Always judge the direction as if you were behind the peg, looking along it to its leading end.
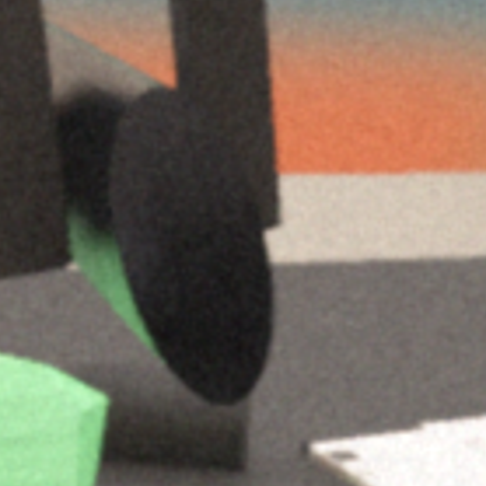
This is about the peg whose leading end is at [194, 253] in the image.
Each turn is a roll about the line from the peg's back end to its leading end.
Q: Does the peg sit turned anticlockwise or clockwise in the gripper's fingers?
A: Clockwise
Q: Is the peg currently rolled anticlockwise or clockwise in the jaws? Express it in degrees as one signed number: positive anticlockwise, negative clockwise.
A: -11
